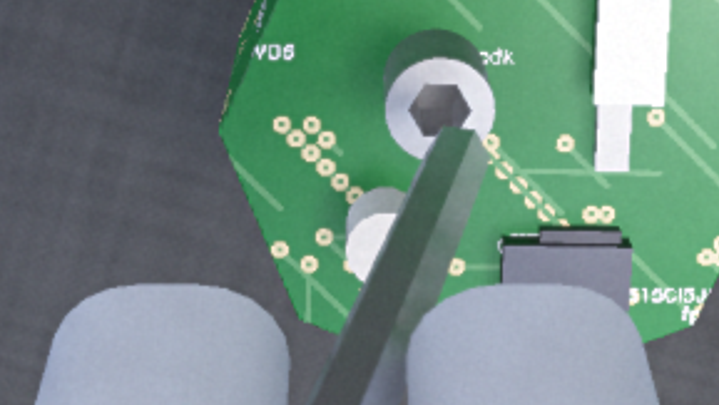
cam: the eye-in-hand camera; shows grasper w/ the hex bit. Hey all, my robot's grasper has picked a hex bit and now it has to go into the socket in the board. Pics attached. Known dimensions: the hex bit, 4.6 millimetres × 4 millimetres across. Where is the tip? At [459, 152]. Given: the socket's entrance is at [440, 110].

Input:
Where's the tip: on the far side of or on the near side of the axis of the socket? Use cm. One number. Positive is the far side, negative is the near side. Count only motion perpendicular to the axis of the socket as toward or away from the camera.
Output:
0.0
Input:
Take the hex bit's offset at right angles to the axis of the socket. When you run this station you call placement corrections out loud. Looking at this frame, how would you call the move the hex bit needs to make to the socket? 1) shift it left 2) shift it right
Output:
1
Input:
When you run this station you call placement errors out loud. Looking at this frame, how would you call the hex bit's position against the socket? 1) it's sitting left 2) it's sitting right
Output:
2
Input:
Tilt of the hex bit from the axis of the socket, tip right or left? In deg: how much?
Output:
Right, 14°
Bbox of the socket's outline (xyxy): [409, 83, 470, 136]
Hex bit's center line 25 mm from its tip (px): [376, 348]
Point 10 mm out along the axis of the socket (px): [448, 168]
